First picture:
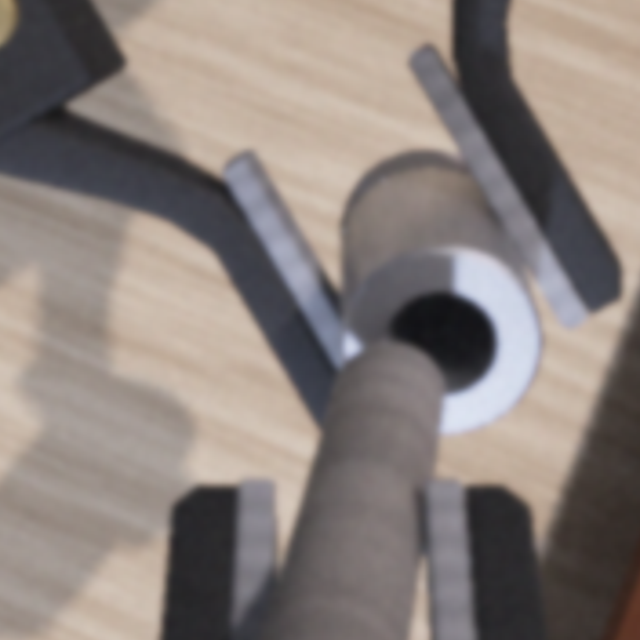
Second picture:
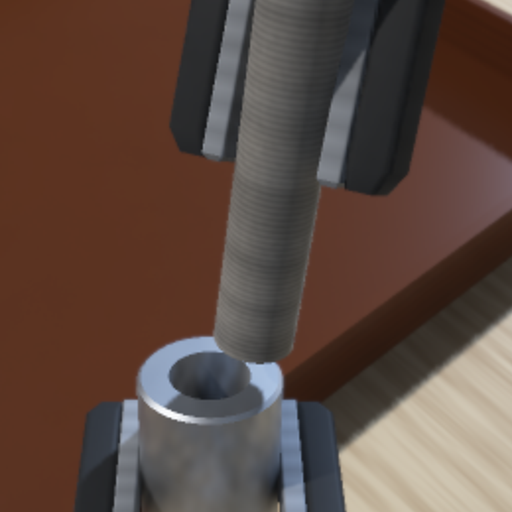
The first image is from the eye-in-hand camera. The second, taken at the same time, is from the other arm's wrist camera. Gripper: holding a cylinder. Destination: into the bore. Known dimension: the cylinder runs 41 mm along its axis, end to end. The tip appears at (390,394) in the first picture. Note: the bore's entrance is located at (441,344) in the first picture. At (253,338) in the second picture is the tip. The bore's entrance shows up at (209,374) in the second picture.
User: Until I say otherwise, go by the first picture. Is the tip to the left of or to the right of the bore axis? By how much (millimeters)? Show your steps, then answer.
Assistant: Tip at (390,394), bore at (441,344)
Gap along the axis ≈ 4.3 mm
Pushed straight in, it lands at (388,369)
Its miss has a component of 55.3 px to the left
Scale that way ≈ 14.39 px/mm
Offset = 55.3 / 14.39 = 3.8 mm
Answer: left, 3.8 mm
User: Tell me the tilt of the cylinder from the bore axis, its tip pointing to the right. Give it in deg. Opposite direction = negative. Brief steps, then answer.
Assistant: Tip at (390,394)
20 mm back along its center line: (358,537)
If it were straight, that would be at (399,539)
The difference has a component of 40.5 px to the left
At about 17.5 px/mm, that's 40.5 / 17.5 = 2.3 mm
Its back end leans asin(2.3 / 20) = 7° that way, so its tip points to the right
Answer: 7
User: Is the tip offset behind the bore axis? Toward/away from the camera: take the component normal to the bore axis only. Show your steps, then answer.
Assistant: The first picture: tip at (390,394), bore at (441,344)
The second picture: tip at (253,338), bore at (209,374)
Let g be the gap along the axis, d the offset away from the first picture's camera, and s the offset to the right in the first picture
s ≈ -3.8 mm
In the first picture it looks 2.9 mm out along the axis: 0.39 g + 0.92 d + 0.04 s = 2.9
In the second picture it looks 3.4 mm out along the axis: 0.82 g + 0.52 d + 0.25 s = 3.4
Solving: g = 4.4 mm, d = 1.5 mm
Answer: yes
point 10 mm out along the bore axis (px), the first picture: (449,404)
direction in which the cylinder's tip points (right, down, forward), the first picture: [0.18, -0.27, 0.95]
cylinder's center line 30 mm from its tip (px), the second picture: (299,34)
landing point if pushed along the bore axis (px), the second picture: (252,376)
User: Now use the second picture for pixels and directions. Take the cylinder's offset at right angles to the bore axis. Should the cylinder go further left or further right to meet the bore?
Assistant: left
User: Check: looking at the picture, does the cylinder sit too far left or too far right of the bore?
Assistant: Too far right
